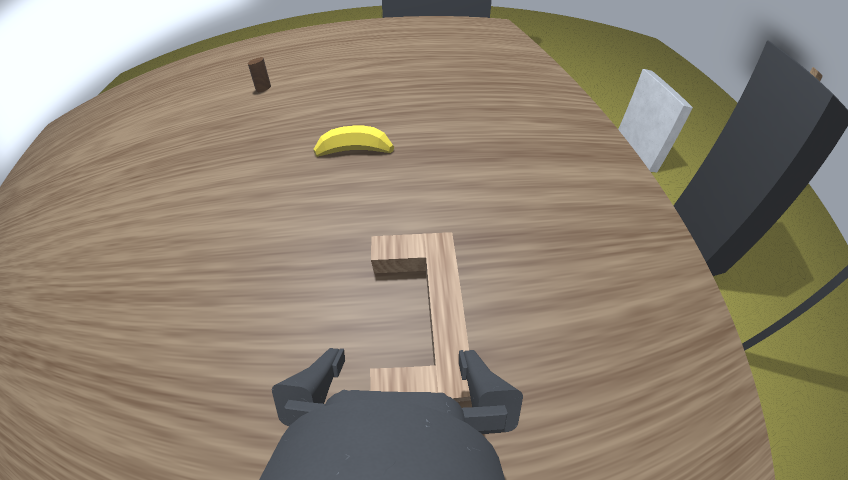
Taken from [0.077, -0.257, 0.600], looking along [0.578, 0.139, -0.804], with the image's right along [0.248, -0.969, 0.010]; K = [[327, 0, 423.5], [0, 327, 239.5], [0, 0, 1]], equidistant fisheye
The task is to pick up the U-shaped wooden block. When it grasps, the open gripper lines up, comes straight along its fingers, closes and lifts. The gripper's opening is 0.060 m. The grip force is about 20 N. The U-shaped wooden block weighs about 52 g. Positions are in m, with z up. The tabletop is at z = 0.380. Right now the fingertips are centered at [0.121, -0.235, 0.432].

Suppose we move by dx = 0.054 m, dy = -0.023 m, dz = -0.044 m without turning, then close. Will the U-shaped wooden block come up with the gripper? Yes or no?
Yes
